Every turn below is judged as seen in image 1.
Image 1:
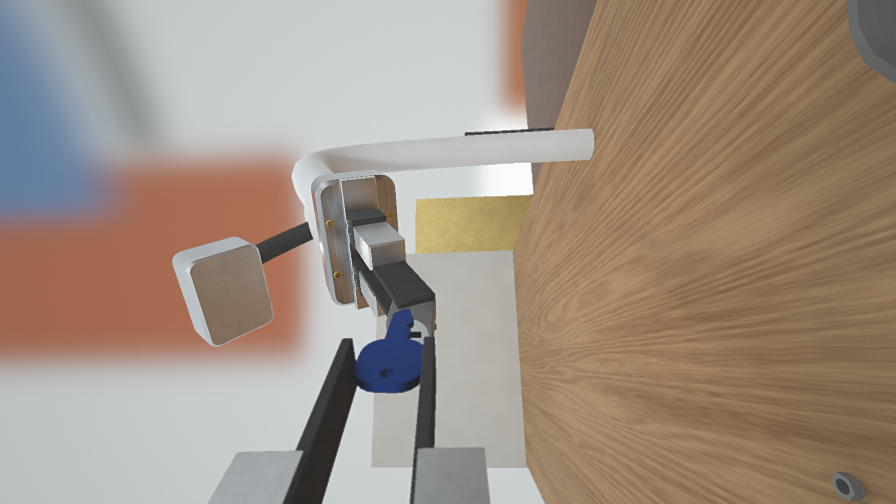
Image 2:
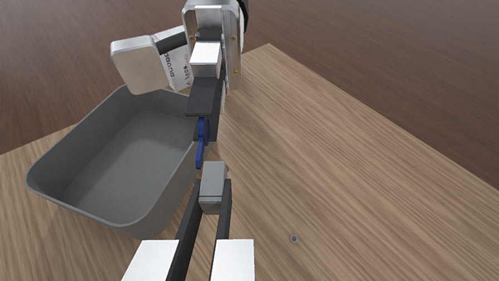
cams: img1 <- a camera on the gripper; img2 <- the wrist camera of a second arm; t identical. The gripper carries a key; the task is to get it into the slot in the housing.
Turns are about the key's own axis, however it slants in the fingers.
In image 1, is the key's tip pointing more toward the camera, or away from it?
Away
